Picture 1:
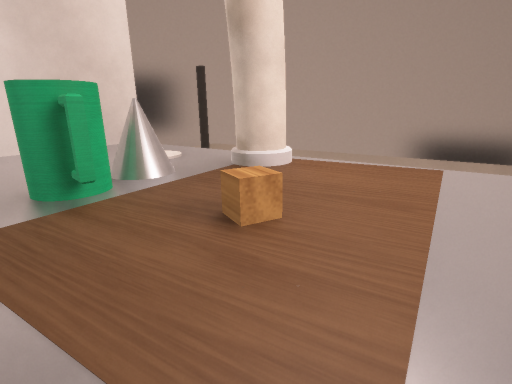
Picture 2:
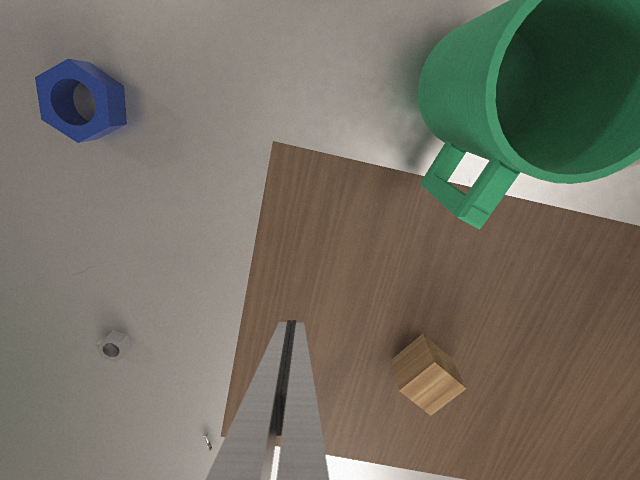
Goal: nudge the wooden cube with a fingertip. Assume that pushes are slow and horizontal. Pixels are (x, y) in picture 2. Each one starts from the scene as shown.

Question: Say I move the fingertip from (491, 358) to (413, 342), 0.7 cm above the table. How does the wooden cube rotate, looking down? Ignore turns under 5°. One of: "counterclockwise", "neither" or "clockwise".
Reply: counterclockwise

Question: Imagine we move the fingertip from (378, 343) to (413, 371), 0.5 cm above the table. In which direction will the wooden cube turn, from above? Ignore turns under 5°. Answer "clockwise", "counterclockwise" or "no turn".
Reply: counterclockwise

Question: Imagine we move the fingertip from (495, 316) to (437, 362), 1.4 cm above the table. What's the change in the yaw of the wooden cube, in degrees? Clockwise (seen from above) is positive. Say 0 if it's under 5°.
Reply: 0

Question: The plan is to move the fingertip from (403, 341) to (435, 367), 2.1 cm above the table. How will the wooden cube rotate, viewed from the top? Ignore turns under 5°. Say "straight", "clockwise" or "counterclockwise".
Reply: clockwise

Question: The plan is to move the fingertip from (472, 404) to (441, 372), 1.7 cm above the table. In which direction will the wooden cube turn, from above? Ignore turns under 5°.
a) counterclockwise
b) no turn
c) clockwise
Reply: a

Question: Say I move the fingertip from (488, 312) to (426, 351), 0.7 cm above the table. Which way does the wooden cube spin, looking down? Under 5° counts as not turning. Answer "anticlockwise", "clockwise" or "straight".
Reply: anticlockwise

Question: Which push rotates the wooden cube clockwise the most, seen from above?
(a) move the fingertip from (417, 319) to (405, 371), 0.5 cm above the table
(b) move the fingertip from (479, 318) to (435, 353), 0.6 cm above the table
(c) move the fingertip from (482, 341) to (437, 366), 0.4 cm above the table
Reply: (c)

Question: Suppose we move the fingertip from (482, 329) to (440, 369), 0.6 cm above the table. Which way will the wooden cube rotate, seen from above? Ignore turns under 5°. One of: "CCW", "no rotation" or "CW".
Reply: CW

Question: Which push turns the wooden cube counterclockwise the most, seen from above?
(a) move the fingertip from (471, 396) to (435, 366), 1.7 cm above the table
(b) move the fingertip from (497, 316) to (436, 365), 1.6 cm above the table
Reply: (a)
